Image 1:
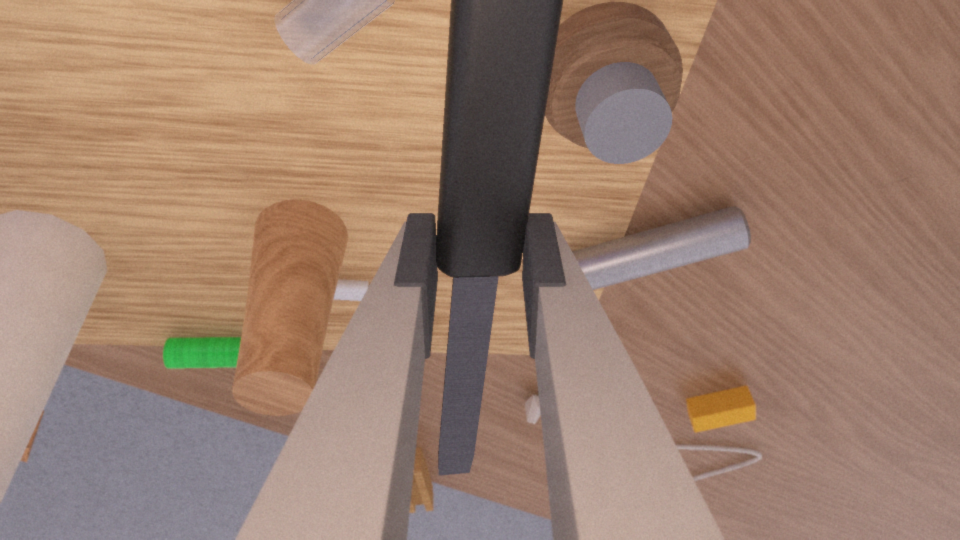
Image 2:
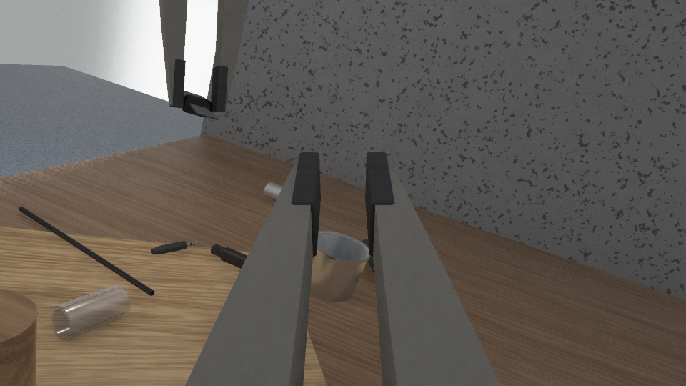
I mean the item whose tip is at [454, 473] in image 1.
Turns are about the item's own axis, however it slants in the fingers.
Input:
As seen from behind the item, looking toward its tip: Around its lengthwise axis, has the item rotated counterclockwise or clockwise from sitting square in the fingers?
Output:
Counterclockwise
